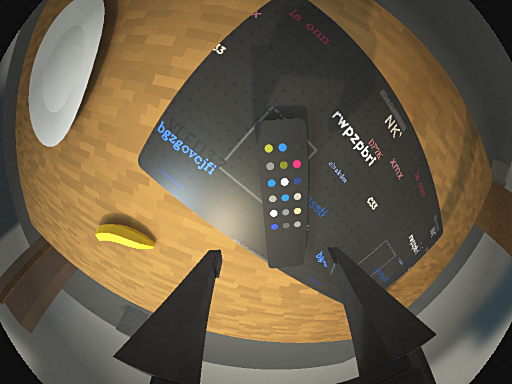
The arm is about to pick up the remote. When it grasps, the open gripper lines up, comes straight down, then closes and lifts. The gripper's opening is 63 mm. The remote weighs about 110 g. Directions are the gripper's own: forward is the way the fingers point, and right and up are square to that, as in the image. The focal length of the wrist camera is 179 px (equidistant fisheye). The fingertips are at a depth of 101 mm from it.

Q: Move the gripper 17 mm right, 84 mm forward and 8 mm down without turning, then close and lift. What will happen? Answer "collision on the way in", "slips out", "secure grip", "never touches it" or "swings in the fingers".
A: secure grip

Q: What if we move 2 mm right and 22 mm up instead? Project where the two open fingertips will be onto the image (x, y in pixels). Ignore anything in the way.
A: (221, 224) and (336, 222)

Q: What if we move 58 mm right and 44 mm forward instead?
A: (302, 216) and (367, 213)
